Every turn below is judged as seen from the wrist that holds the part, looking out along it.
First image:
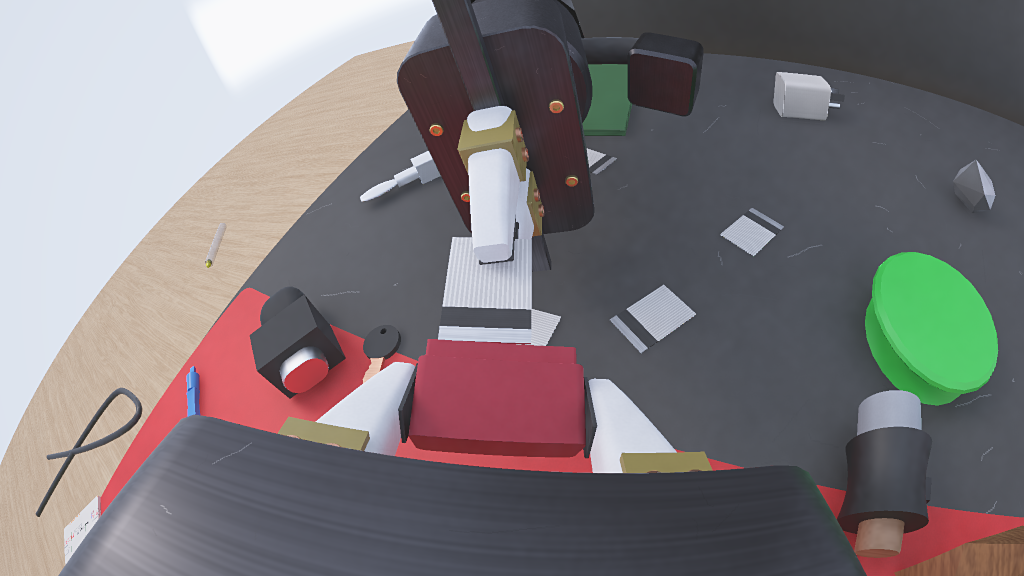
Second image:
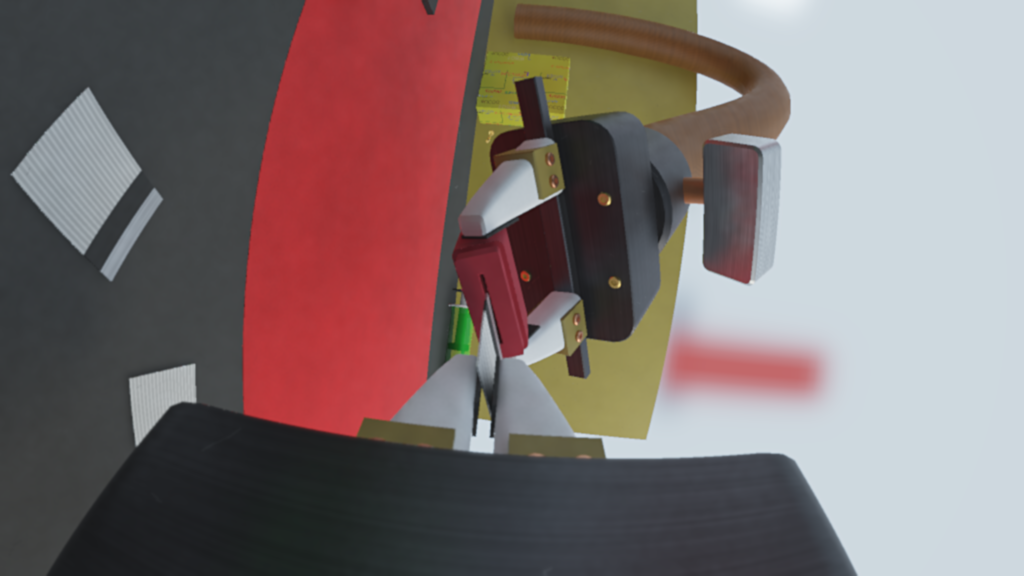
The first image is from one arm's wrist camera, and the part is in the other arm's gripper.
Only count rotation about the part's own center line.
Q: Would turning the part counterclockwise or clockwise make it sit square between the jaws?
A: Clockwise

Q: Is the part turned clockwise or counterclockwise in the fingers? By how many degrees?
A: 15° counterclockwise
